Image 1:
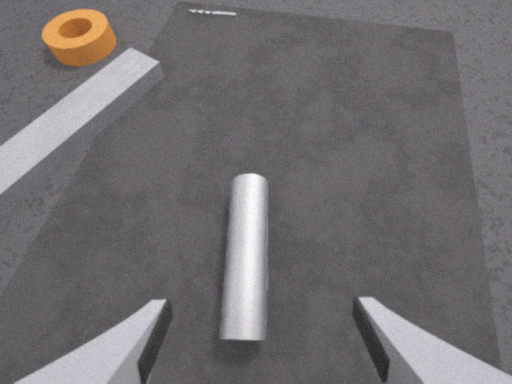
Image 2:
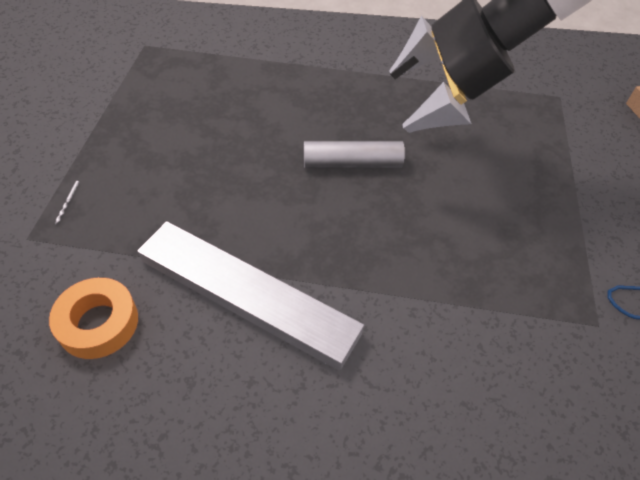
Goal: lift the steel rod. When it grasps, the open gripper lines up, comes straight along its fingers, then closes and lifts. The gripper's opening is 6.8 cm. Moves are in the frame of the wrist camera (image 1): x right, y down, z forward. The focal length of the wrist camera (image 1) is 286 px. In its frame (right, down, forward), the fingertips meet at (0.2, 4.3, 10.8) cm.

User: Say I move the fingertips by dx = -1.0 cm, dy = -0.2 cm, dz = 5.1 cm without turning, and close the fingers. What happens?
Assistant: It slips out as the fingers close.

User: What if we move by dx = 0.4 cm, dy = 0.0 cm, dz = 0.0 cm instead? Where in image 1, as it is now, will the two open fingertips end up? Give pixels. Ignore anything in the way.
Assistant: (182, 307) and (362, 305)

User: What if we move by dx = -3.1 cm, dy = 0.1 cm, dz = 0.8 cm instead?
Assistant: (101, 302) and (268, 300)
